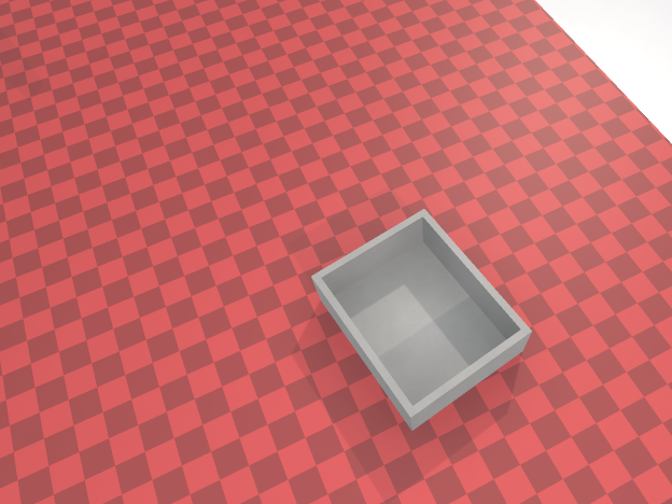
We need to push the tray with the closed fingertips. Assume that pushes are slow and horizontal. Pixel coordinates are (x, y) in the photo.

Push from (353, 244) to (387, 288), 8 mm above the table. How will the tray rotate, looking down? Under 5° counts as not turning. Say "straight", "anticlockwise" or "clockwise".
straight
